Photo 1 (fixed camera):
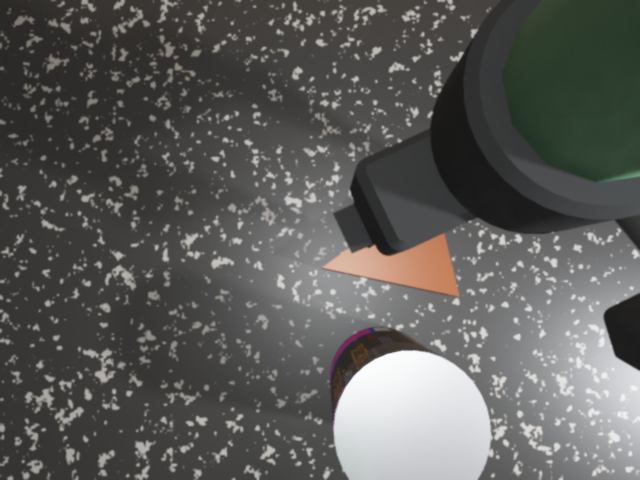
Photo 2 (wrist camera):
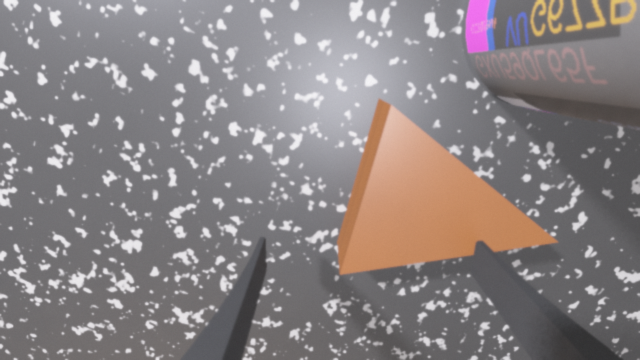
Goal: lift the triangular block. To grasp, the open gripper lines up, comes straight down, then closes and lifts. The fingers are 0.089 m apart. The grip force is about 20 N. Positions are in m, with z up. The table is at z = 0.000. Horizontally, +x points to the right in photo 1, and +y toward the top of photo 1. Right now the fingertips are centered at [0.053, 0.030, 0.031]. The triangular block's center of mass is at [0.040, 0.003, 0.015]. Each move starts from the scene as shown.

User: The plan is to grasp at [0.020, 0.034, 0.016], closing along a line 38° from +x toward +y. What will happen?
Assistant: The fingers miss it, and close on air.

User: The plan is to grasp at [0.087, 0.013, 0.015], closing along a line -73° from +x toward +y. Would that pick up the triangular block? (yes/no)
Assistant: no

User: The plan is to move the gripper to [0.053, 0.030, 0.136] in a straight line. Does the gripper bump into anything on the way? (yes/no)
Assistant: no

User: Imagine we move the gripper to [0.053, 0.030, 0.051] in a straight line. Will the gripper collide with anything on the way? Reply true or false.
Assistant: false

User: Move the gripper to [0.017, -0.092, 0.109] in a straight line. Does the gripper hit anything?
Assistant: Yes
